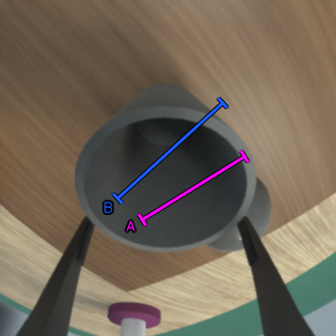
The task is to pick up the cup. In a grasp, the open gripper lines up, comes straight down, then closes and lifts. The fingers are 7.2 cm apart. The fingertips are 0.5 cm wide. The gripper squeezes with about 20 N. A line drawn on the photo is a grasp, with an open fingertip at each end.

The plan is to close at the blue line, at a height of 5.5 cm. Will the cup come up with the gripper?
Yes
